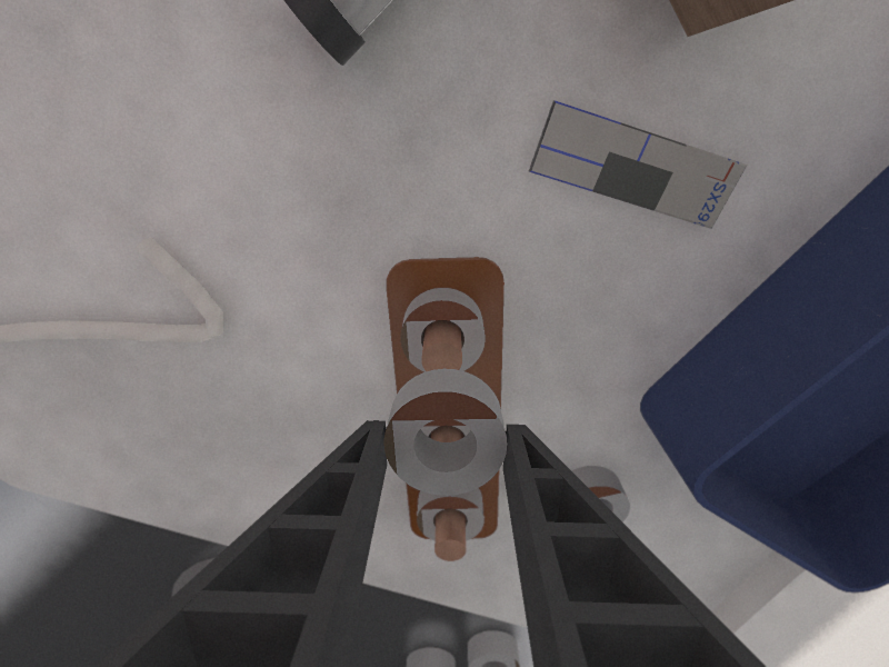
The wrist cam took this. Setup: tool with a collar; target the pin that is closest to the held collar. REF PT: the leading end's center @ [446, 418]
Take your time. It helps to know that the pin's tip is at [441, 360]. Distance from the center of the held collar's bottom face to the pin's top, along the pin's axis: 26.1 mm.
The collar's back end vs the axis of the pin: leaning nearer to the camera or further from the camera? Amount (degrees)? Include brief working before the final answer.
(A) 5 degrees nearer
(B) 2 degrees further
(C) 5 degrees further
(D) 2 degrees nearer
If it were straight, the collar would be seen about 37° from end-on
It's seen about 32° from end-on
Its back end leans 37 - 32 = 5° nearer to the camera, so its leading end points further from the camera
=> A
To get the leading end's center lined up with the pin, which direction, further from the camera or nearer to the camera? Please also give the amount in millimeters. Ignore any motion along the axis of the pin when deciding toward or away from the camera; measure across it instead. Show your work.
Leading end at [446, 418], pin at [441, 360]
Gap along the axis ≈ 26.1 mm
Pushed straight on, it lands at [446, 367]
Its miss has a component of 6.7 px further from the camera
Scale that way ≈ 2.73 px/mm
Offset = 6.7 / 2.73 = 2.5 mm
=> Nearer, 2.5 mm
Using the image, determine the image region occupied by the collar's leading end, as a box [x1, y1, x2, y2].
[390, 368, 501, 463]
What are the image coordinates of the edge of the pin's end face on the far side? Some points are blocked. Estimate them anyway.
[441, 378]
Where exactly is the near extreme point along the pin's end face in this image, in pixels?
[442, 342]
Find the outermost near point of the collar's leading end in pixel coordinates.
[447, 368]
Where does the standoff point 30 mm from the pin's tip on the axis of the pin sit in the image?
[439, 419]
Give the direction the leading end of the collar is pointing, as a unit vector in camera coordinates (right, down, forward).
[0.02, -0.36, 0.93]
